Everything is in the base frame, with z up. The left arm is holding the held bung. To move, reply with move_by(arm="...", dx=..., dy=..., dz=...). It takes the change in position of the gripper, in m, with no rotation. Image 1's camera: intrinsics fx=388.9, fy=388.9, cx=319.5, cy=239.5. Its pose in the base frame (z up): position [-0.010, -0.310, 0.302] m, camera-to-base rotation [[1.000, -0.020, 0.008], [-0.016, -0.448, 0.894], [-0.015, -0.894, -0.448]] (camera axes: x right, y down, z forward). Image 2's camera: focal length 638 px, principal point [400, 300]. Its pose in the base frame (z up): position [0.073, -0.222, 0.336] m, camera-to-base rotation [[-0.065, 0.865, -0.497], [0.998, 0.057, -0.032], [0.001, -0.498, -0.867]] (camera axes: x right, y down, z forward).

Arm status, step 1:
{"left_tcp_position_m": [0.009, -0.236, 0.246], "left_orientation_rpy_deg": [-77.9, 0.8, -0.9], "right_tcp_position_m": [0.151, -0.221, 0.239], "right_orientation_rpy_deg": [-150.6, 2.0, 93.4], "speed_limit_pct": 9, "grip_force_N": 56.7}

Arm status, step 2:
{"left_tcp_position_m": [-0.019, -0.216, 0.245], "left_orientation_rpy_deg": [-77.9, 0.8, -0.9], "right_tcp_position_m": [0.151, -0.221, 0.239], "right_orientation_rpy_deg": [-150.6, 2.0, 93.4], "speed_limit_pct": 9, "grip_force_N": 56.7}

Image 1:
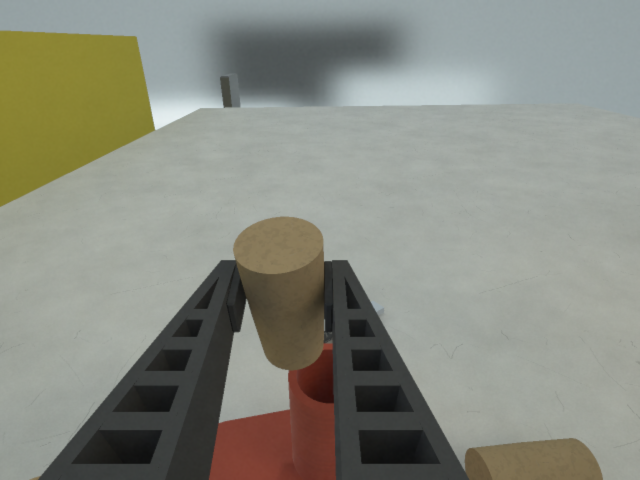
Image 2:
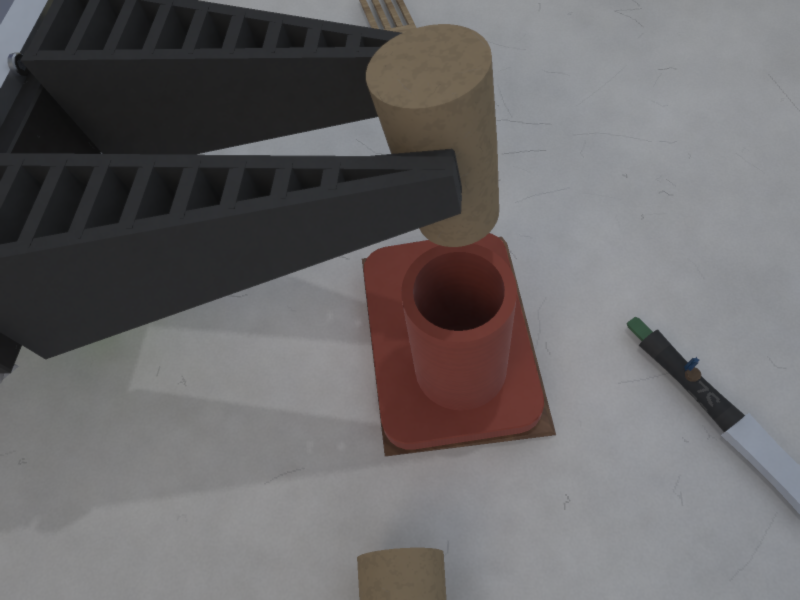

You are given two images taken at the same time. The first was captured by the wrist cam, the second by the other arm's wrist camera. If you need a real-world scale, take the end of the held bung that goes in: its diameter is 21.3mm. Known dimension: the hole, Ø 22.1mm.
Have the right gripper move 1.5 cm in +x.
move_by(arm="right", dx=0.015, dy=0.000, dz=0.000)
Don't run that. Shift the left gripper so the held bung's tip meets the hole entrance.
move_by(arm="left", dx=0.011, dy=0.002, dz=-0.015)
